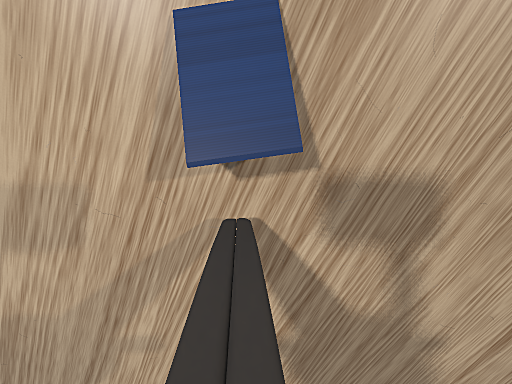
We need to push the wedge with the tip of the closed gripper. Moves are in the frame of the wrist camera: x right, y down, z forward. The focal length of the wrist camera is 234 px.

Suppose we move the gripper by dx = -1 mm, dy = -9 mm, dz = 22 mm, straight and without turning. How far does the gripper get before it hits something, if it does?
About 10 mm
